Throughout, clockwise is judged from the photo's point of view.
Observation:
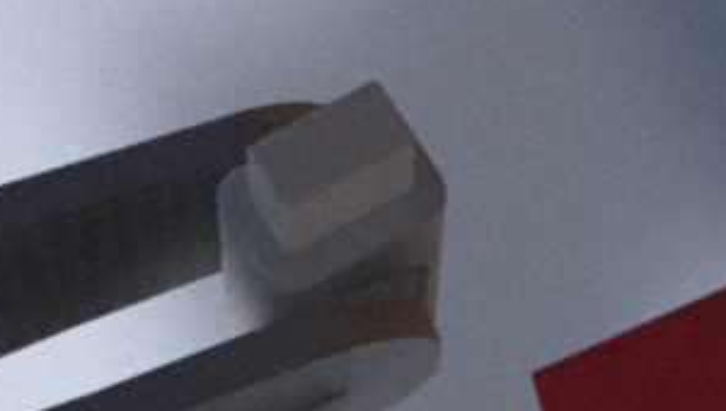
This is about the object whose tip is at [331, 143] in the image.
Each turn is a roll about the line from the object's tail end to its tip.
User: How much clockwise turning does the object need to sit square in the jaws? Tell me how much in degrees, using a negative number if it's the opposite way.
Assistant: 8
